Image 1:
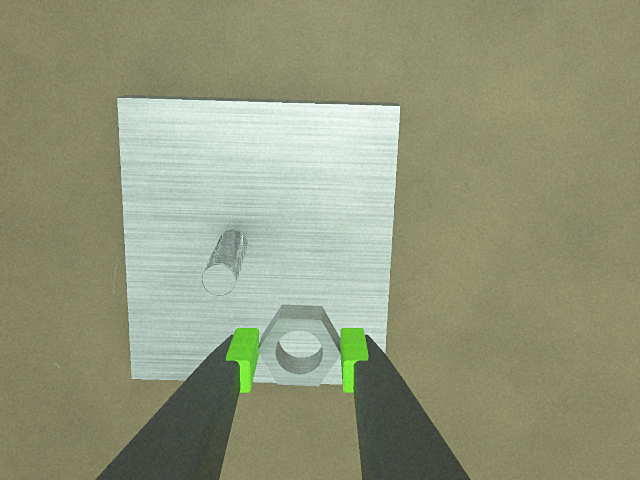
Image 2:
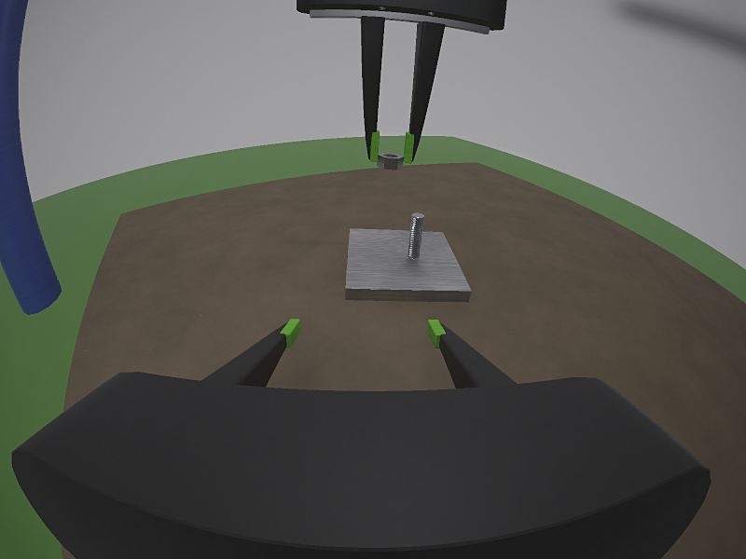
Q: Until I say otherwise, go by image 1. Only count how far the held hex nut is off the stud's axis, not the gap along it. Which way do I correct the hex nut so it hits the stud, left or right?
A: left

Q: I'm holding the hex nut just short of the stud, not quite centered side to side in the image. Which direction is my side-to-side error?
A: Rightward.

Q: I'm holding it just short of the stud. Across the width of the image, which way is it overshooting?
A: To the right.
